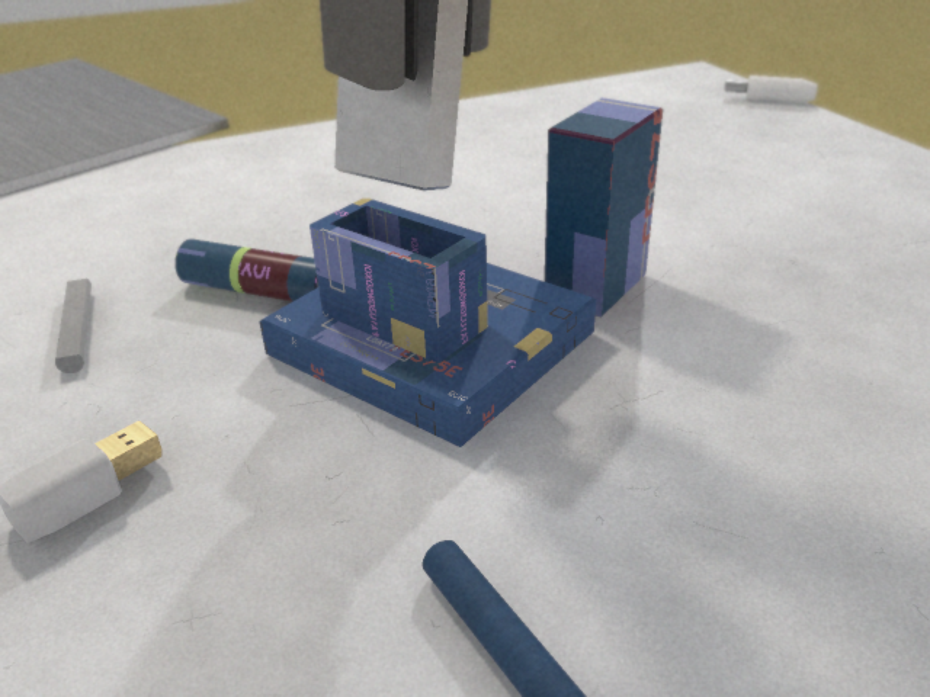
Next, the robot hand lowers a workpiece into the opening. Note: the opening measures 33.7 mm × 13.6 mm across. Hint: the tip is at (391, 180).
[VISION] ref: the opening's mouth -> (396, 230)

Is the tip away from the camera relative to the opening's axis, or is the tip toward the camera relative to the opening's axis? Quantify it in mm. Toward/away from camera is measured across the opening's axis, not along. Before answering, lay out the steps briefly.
Tip at (391, 180), opening at (396, 230)
Gap along the axis ≈ 12.5 mm
Pushed straight in, it lands at (395, 226)
Its miss has a component of 3.5 px away from the camera
Scale that way ≈ 1.72 px/mm
Offset = 3.5 / 1.72 = 2.0 mm
Final answer: Away, 2.0 mm
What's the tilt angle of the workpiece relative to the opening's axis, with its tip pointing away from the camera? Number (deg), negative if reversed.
-14
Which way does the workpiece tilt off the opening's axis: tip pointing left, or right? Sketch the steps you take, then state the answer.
Tip at (391, 180)
20 mm back along its center line: (396, 94)
If it were straight, that would be at (384, 98)
The difference has a component of 13.0 px right
At about 4.29 px/mm, that's 13.0 / 4.29 = 3.0 mm
Its tail end leans asin(3.0 / 20) = 9° that way, so its tip points left
Final answer: Left
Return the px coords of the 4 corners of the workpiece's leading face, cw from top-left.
(339, 171), (362, 170), (445, 188), (423, 190)
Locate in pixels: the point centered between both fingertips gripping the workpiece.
(409, 55)
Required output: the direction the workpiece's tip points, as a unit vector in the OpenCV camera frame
[-0.10, 0.94, 0.34]
